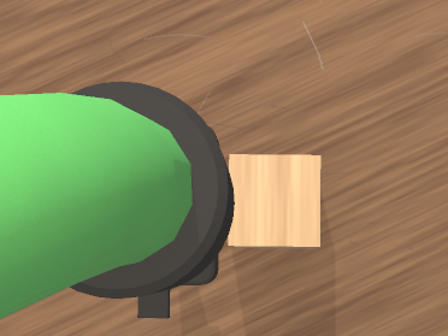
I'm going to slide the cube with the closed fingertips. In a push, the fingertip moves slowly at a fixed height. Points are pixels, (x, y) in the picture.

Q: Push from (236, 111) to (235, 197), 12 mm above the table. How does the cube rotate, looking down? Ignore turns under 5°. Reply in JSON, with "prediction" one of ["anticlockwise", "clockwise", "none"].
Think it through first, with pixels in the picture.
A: In the picture, it goes mostly down.
The center of mass is at (274, 203).
The push's line passes left of the center of mass.
Pushing down, left of the center of mass, turns it counterclockwise.
Answer: {"prediction": "anticlockwise"}
